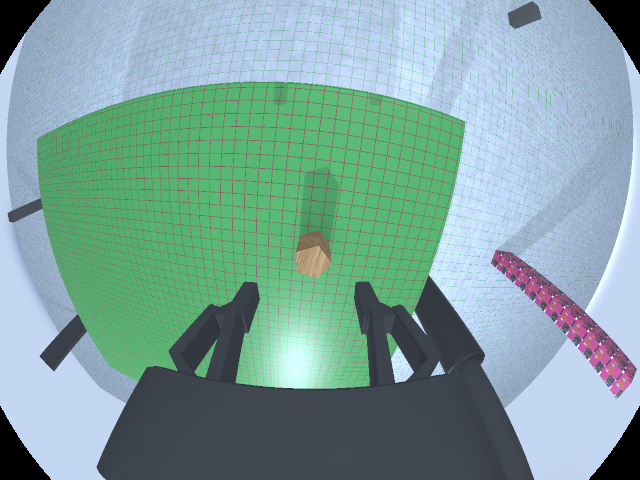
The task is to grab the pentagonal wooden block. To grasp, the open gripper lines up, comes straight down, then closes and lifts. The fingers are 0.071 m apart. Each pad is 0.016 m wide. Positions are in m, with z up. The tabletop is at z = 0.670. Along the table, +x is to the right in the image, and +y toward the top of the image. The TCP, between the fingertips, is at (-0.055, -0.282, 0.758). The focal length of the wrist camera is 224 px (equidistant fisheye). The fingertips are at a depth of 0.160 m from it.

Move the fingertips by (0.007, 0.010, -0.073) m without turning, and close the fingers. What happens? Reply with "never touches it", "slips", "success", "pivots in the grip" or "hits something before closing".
success

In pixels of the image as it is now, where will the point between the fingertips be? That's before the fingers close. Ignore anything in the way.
(316, 239)

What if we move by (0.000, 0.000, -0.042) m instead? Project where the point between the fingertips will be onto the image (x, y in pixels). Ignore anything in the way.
(307, 264)

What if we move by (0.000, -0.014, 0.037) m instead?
(304, 342)

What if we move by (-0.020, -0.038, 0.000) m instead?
(283, 327)

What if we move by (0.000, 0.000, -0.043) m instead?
(308, 263)
